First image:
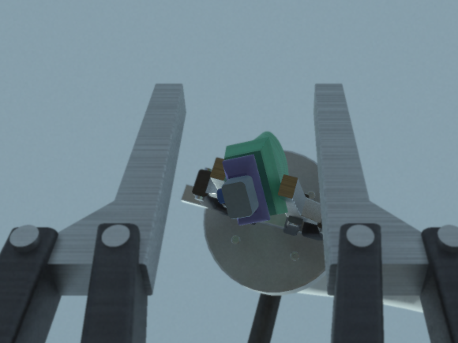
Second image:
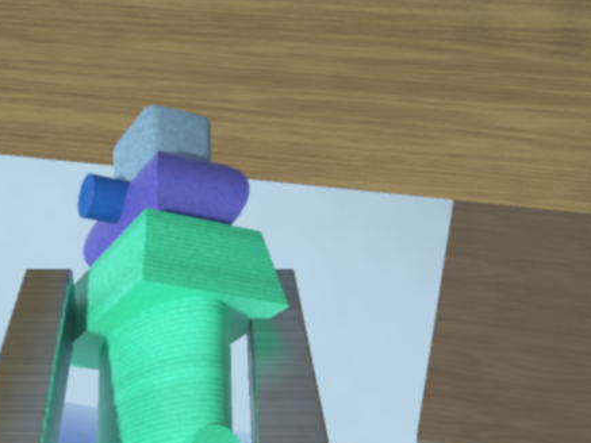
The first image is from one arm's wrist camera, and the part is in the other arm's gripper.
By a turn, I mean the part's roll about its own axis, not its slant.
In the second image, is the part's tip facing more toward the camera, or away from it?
Away
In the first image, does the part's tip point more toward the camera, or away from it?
Toward
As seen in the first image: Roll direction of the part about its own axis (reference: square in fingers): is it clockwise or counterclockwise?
Counterclockwise
